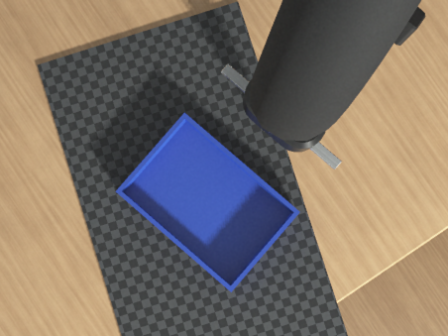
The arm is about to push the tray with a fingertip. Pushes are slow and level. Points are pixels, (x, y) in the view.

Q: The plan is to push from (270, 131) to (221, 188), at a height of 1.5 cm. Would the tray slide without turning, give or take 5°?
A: Yes.
